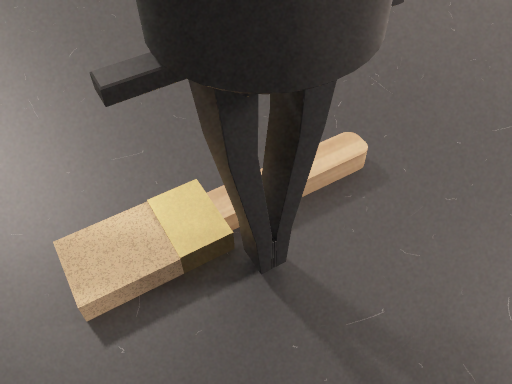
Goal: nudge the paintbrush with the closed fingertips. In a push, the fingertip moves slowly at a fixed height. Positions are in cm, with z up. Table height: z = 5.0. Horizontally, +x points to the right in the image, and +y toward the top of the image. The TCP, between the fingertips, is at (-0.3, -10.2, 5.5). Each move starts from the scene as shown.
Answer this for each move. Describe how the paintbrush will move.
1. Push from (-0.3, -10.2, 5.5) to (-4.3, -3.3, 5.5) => It slides, and turns counterclockwise by about 40° (seen from above).
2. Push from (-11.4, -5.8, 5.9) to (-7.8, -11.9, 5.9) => It slides, and turns counterclockwise by about 20° (seen from above).
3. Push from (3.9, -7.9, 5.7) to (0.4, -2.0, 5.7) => It slides, and turns counterclockwise by about 30° (seen from above).
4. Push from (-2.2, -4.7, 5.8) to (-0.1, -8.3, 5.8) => It slides, and turns clockwise by about 25° (seen from above).
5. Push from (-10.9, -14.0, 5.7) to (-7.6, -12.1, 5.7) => It slides along with almost no turn.
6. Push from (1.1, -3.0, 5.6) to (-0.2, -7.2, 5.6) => It slides, and turns clockwise by about 20° (seen from above).
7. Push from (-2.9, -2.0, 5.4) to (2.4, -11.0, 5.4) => It slides, and turns clockwise by about 45° (seen from above).
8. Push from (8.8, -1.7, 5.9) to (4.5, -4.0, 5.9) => It slides along with almost no turn.
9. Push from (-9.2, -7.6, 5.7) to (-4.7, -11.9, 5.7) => It slides, and turns counterclockwise by about 30° (seen from above).
